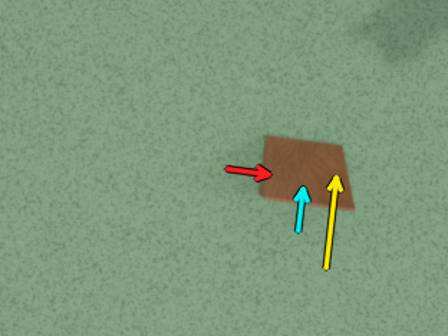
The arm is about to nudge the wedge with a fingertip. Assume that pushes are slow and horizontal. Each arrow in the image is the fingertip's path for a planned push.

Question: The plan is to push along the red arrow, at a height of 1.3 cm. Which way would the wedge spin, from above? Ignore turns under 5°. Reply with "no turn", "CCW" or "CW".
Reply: no turn
